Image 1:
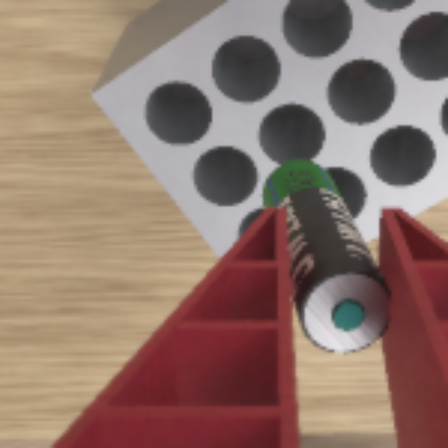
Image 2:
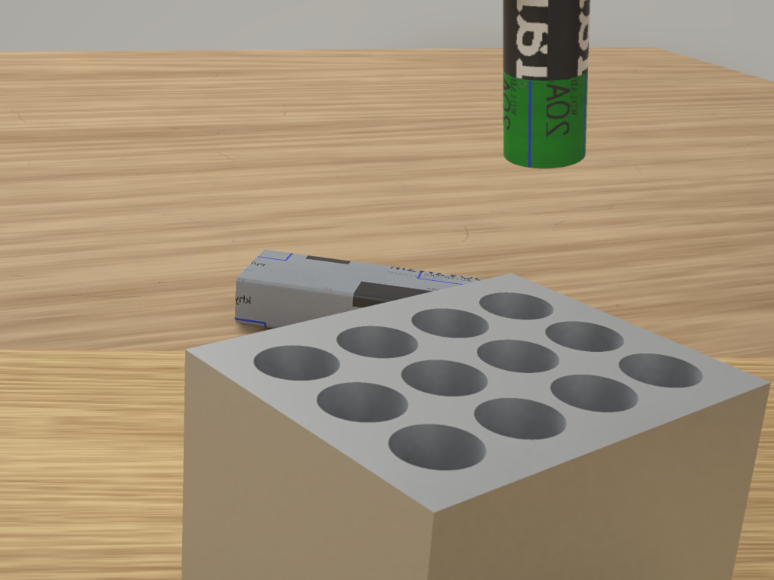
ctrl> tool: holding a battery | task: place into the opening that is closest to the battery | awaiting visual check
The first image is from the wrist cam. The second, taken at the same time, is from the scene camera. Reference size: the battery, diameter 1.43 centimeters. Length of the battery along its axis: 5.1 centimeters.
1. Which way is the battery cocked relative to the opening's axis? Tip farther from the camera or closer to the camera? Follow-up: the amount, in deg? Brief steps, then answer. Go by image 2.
If it were straight, the battery would be seen about 77° from end-on
It's seen about 71° from end-on
Its tail end leans 77 - 71 = 6° closer to the camera, so its tip points farther from the camera
Final answer: farther, 6 degrees
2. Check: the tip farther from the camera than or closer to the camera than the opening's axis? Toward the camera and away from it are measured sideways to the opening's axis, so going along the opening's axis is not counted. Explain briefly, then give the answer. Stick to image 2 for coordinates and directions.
Image 2: tip at [544, 156], opening at [518, 355]
Image 1: tip at [298, 193], opening at [291, 135]
Let g be the gap along the axis, d the offset away from image 2's camera, and s the offset to the right in image 2
s ≈ 0.4 mm
In image 2 it looks 35.2 mm out along the axis: 0.92 g + 0.39 d = 35.2
In image 1 it looks 11.3 mm out along the axis: 0.37 g + 0.88 d - 0.29 s = 11.3
Solving: g = 39.9 mm, d = -3.8 mm
Final answer: closer
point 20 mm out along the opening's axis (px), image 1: [293, 169]
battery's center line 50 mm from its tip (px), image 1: [347, 313]
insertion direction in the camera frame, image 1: [0.00, -0.49, 0.87]
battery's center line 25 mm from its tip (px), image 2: [546, 13]
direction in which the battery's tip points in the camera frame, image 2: [0.04, 0.90, 0.43]
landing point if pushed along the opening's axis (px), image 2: [519, 363]
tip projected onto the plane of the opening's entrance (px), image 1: [294, 121]
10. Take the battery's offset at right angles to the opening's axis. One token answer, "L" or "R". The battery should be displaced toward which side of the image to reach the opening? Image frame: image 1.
L
